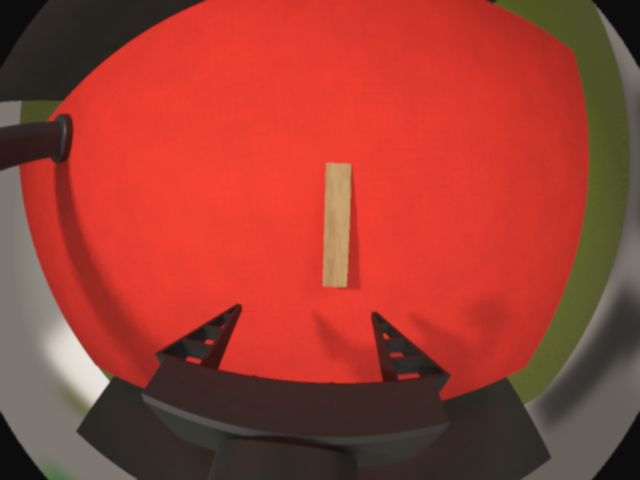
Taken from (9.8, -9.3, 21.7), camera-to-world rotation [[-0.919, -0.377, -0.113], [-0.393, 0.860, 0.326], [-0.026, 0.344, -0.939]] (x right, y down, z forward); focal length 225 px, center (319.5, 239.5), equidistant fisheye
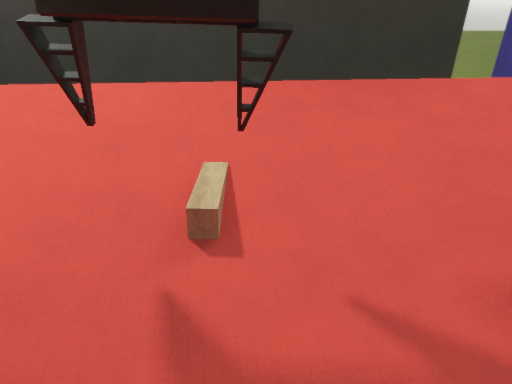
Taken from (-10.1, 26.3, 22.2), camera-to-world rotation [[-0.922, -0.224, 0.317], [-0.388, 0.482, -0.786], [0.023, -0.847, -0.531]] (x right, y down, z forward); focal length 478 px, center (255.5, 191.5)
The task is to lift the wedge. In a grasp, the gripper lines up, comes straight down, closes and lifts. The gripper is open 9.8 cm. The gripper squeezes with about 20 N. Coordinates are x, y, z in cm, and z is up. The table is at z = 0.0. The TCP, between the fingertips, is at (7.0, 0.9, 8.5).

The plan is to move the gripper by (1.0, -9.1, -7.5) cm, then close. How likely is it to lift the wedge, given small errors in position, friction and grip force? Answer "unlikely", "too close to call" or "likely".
unlikely

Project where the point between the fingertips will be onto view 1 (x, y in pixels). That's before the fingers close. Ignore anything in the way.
(339, 179)

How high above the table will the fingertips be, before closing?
1.0 cm

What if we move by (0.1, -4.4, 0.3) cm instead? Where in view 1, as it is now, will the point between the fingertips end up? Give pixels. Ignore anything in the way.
(328, 265)

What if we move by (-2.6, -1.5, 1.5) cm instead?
(347, 322)

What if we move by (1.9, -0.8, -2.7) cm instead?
(290, 277)

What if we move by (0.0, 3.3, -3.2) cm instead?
(295, 316)
